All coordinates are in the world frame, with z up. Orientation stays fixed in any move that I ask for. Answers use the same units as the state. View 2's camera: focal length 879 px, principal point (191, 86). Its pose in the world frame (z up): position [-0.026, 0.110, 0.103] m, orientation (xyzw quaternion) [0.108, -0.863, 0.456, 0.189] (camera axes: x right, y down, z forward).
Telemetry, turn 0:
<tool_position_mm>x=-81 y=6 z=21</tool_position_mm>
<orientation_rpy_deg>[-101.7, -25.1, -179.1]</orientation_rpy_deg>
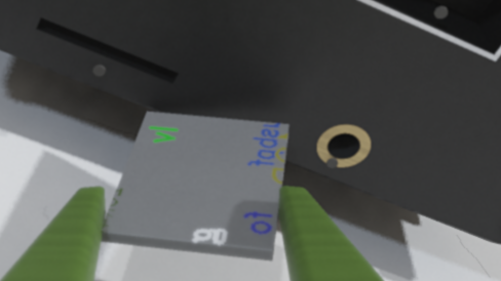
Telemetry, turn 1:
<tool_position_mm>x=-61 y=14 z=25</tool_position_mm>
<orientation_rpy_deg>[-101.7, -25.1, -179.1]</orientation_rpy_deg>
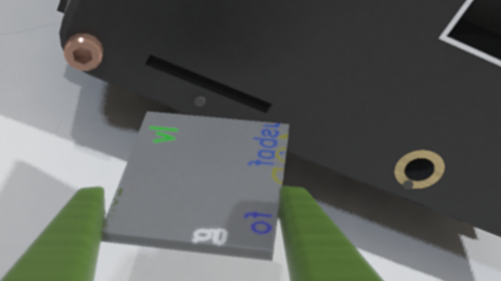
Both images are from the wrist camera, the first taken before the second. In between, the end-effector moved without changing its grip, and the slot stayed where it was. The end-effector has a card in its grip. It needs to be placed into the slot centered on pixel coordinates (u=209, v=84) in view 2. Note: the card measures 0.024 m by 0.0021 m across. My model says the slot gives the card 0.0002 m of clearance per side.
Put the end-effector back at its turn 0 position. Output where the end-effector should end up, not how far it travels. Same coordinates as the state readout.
x=-81 y=6 z=21
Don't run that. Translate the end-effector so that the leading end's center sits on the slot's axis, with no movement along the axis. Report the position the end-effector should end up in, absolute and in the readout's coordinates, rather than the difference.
x=-60 y=14 z=24
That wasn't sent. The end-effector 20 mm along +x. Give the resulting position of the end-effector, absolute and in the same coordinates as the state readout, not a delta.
x=-41 y=14 z=25
